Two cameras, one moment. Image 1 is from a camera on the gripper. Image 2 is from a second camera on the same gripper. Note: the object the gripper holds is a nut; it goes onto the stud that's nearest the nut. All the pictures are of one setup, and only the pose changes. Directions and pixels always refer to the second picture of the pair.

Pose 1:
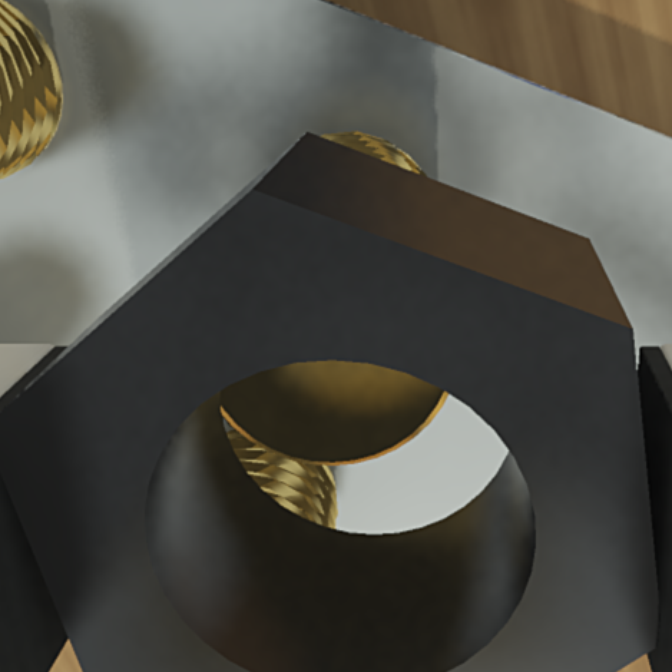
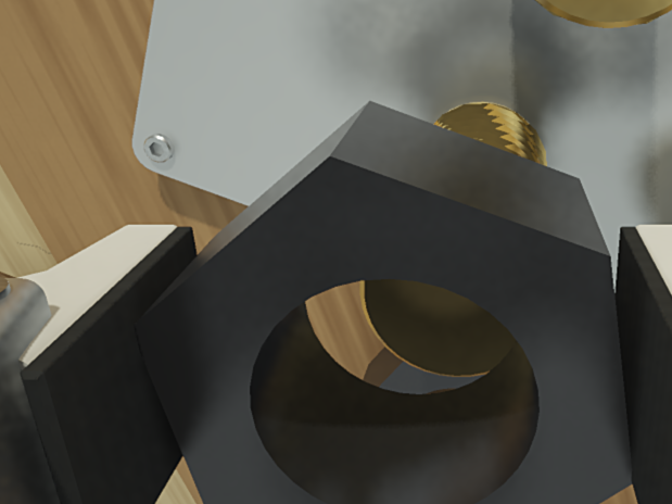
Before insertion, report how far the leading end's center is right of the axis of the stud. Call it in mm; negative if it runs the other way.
-4.2
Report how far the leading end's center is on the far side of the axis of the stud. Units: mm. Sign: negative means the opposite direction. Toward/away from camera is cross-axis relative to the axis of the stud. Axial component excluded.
-1.9
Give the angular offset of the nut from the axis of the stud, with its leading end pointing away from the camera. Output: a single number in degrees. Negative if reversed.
2
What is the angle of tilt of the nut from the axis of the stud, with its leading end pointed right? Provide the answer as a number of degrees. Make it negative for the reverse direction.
-3
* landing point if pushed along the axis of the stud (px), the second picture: [423, 276]
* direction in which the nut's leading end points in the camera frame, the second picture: [0.00, -0.41, 0.91]

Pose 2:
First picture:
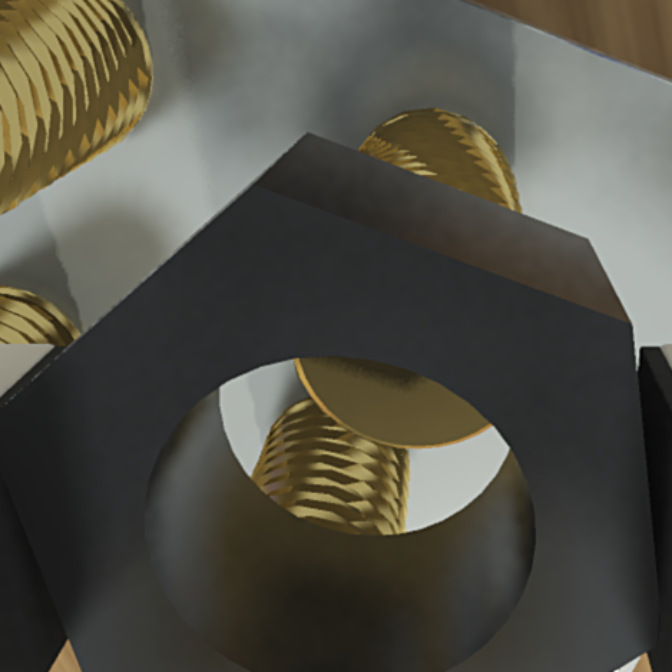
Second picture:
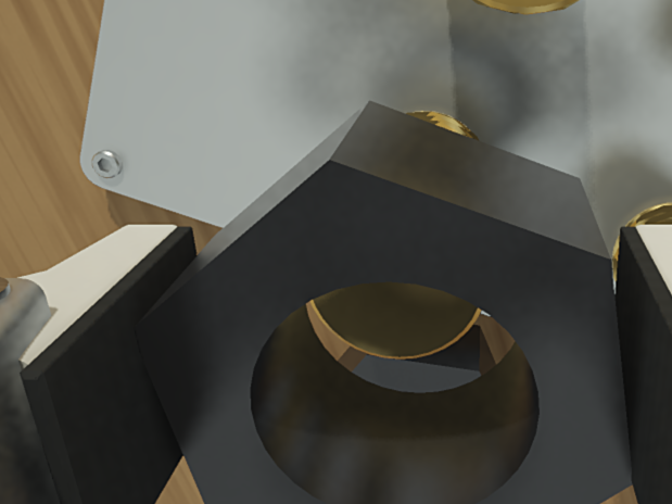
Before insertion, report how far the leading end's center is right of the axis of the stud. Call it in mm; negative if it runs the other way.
2.9
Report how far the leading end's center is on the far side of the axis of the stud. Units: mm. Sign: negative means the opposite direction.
-2.6
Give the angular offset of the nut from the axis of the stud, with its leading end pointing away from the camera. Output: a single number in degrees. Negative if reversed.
-3
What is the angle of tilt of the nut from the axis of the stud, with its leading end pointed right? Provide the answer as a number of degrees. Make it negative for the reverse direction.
-1
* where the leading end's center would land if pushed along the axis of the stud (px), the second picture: [423, 266]
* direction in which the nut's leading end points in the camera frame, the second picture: [0.00, -0.43, 0.90]
